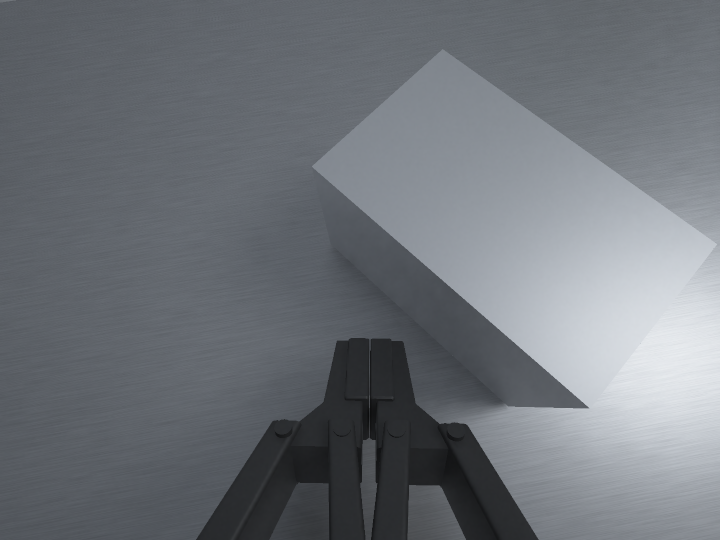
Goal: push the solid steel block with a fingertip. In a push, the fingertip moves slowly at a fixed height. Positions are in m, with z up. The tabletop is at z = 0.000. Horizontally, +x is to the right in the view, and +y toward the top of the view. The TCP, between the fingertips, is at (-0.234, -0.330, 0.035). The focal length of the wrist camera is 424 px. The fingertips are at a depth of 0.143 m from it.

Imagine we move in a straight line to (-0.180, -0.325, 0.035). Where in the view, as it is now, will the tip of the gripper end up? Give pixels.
(529, 344)

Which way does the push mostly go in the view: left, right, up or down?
right

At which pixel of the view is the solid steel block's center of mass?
(478, 244)

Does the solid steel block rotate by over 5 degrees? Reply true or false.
true

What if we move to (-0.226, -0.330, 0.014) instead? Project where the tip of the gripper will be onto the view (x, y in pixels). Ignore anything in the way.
(391, 364)

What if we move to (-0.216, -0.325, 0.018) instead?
(417, 350)
